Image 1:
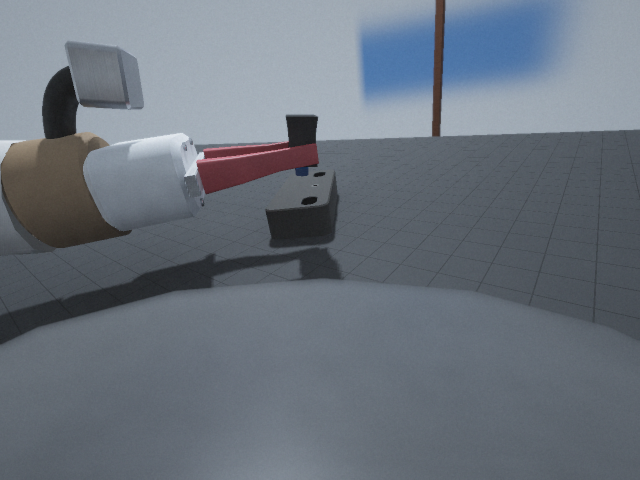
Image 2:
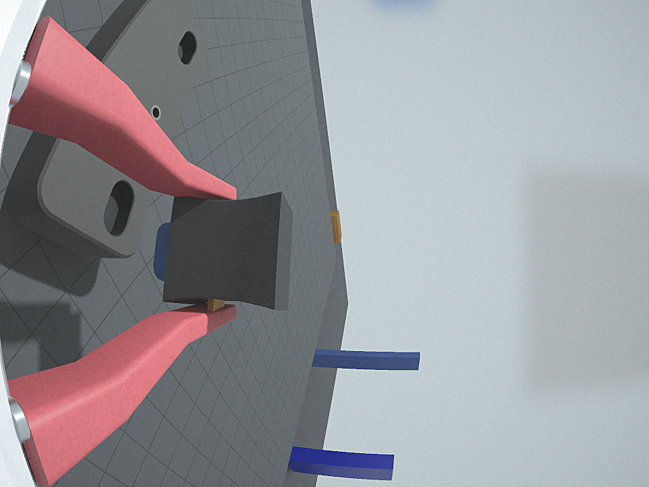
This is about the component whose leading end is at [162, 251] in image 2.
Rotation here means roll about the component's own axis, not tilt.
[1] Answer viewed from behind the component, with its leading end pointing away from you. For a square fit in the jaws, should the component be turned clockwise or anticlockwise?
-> anticlockwise
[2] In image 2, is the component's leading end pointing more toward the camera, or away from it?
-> away
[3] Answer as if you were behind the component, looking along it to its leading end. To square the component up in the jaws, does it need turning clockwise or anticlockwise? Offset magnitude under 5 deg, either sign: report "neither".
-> anticlockwise
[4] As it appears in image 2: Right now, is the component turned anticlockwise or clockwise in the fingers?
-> clockwise
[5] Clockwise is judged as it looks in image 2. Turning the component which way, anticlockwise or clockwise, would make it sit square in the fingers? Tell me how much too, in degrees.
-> 10 deg anticlockwise
